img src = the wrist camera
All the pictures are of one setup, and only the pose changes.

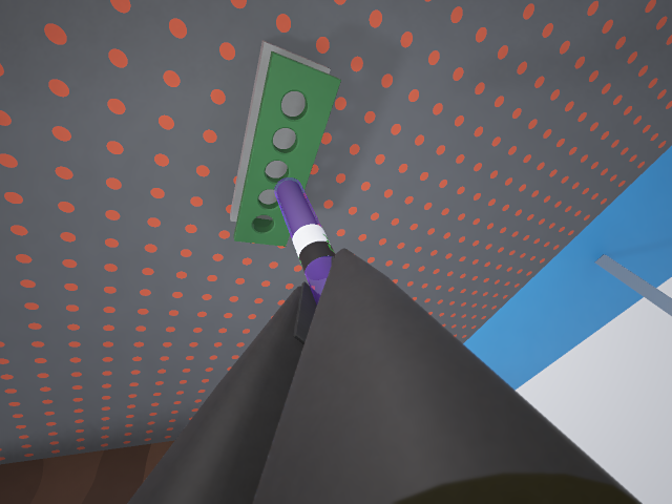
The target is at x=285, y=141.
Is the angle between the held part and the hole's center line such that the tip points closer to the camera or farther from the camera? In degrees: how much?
Closer, 8 degrees
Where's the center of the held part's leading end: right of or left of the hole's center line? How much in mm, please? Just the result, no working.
Left, 8 mm
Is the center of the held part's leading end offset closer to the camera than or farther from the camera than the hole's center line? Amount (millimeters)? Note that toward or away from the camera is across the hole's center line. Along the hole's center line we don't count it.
Closer, 5 mm
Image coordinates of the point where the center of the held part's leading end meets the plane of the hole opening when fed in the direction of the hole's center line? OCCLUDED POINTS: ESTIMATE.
x=269, y=138

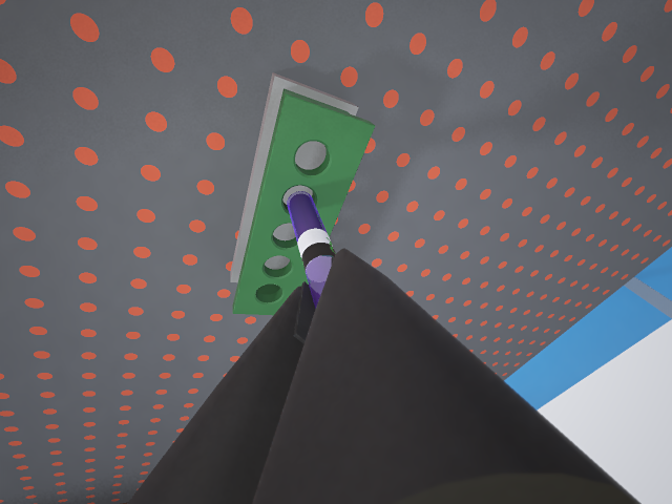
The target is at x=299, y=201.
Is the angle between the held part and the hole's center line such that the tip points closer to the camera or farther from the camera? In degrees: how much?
0 degrees
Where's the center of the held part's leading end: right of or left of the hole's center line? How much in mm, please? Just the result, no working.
0 mm
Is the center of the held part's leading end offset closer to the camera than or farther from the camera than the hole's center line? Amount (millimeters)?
0 mm
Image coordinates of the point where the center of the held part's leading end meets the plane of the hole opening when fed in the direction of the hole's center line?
x=299, y=201

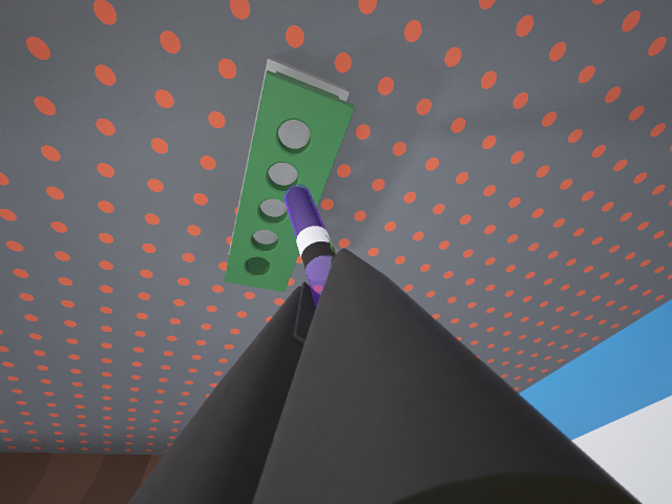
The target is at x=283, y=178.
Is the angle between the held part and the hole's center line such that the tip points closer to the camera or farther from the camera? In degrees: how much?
Closer, 3 degrees
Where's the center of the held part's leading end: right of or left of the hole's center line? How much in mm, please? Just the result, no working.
Right, 7 mm
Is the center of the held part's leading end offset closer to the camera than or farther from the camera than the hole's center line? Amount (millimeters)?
0 mm
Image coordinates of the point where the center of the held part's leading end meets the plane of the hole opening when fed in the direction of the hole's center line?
x=296, y=178
